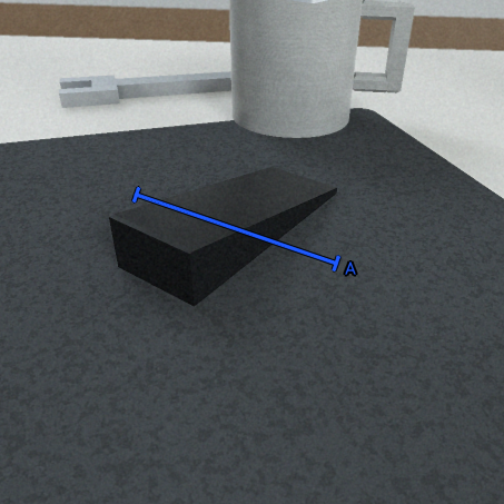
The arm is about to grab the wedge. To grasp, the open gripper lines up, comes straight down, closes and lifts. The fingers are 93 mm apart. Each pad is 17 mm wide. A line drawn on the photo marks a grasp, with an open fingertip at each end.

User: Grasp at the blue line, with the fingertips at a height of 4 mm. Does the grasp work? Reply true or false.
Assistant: true
